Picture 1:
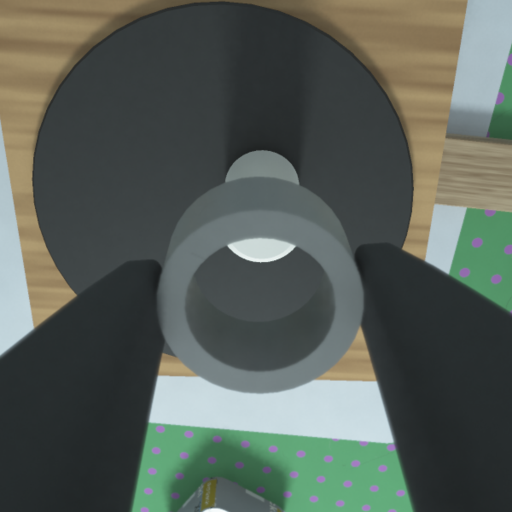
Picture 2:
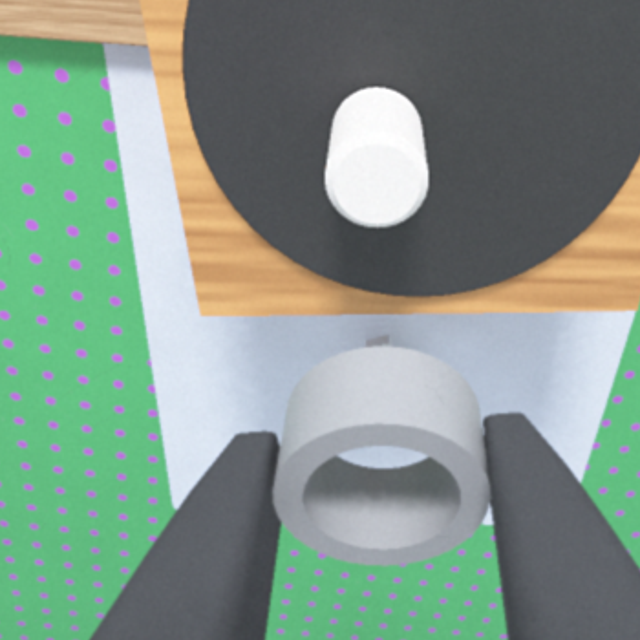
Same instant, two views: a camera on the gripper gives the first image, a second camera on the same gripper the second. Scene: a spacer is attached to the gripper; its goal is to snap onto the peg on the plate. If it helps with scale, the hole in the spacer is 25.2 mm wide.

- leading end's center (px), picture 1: (258, 264)
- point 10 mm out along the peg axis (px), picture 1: (261, 241)
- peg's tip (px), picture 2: (376, 184)
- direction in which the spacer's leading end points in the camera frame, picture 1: [0.00, -0.46, 0.89]
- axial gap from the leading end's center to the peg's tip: 60.7 mm
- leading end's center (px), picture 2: (383, 420)
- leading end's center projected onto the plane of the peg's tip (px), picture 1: (260, 164)
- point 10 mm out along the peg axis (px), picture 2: (376, 203)
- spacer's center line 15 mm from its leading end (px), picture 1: (259, 300)
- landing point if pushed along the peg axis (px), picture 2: (382, 252)
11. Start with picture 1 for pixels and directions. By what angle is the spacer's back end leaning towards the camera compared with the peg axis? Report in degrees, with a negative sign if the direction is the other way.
+2.1
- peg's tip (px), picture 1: (261, 226)
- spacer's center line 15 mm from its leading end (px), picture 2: (382, 486)
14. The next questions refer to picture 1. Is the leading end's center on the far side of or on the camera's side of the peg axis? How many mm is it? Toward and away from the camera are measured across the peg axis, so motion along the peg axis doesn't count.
camera's side, 18.0 mm
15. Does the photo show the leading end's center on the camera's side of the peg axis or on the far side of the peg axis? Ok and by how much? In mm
camera's side, 18.0 mm
